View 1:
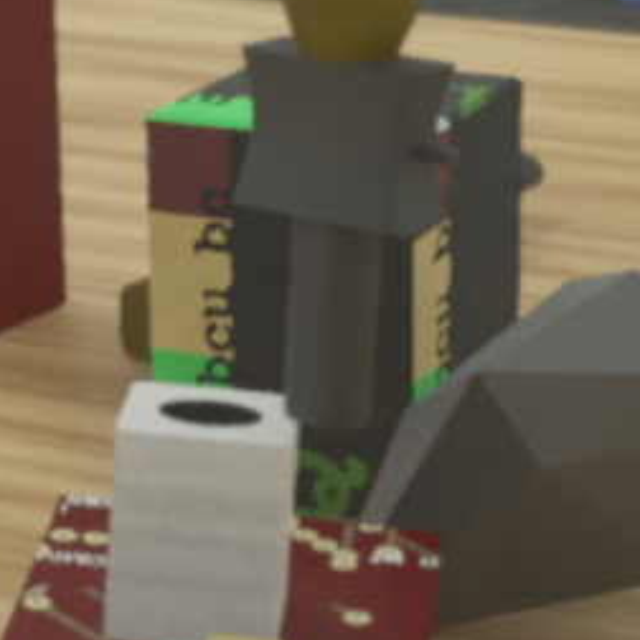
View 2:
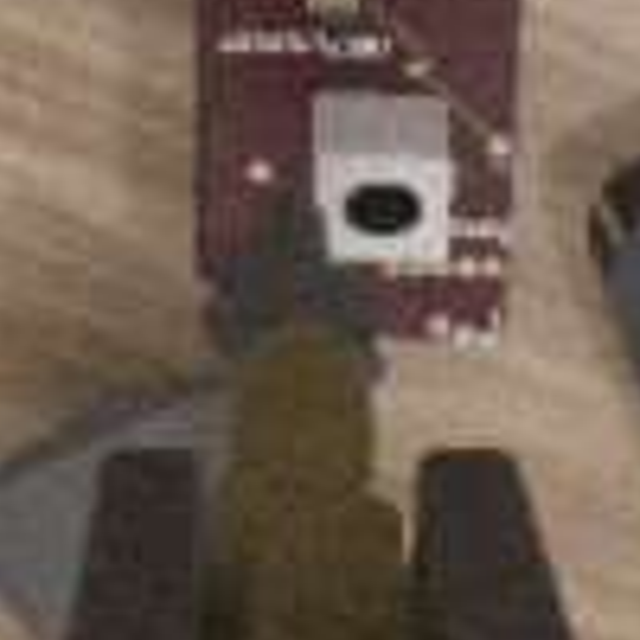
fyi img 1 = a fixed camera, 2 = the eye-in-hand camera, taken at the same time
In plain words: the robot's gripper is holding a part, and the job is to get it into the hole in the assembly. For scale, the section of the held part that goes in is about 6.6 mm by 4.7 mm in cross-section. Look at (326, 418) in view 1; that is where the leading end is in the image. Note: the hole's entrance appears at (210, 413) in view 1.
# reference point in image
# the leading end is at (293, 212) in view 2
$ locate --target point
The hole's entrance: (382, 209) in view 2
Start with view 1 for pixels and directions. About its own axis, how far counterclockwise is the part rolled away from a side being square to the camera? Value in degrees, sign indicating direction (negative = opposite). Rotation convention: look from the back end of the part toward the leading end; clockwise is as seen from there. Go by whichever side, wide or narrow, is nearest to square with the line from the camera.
-33
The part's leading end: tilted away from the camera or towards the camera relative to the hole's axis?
towards
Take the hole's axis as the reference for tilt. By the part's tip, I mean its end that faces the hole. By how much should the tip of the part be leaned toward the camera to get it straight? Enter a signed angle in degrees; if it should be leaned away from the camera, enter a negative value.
-3°
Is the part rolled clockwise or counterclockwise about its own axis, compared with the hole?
clockwise
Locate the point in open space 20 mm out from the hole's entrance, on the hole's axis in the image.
(230, 135)
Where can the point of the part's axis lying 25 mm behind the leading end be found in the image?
(347, 62)
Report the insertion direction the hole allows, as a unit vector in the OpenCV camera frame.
[-0.06, 0.93, 0.35]
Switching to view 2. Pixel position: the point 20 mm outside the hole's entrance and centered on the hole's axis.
(387, 305)
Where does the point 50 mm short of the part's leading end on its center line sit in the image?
(304, 521)
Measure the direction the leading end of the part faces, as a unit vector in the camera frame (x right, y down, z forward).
[0.01, -0.55, 0.84]
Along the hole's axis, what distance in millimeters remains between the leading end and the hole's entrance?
0 mm
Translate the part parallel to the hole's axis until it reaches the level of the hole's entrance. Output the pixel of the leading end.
(293, 211)
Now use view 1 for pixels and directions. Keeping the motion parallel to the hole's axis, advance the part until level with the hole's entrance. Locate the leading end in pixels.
(325, 422)
